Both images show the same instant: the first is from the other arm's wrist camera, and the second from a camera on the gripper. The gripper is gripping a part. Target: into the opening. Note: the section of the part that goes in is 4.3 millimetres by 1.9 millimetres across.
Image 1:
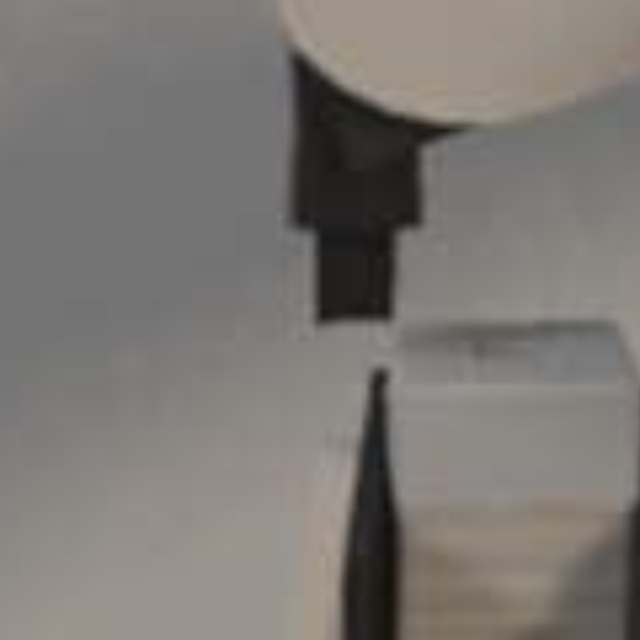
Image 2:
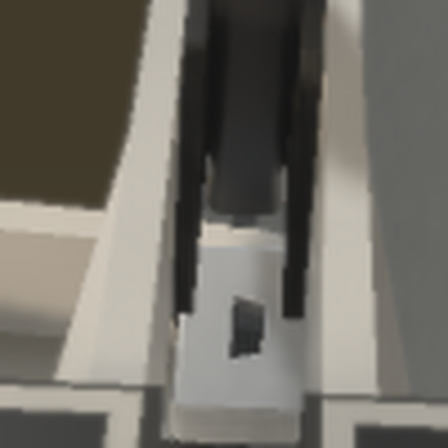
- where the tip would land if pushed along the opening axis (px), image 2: (243, 218)
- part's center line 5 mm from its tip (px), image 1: (354, 228)
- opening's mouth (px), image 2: (248, 327)
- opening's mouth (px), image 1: (513, 351)
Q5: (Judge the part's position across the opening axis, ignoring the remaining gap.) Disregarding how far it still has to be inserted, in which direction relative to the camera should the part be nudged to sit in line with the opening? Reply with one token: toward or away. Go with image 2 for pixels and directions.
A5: toward
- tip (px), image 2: (244, 204)
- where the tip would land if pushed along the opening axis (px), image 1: (352, 359)
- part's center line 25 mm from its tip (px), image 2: (253, 45)
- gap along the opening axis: 2.4 mm
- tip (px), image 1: (353, 317)
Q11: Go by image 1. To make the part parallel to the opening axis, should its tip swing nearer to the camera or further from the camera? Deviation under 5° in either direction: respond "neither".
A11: neither
